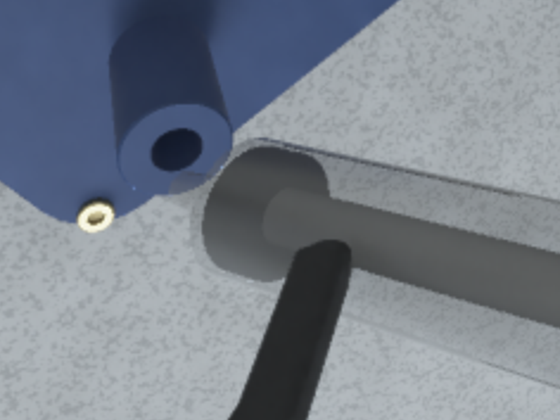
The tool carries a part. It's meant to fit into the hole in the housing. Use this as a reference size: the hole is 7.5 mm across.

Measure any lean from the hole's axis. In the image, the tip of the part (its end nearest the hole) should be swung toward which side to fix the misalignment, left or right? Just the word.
right
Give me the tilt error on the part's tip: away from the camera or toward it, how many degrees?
Away from the camera, 11°
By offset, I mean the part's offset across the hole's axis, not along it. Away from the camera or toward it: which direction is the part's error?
Toward the camera.
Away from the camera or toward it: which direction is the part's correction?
Away from the camera.
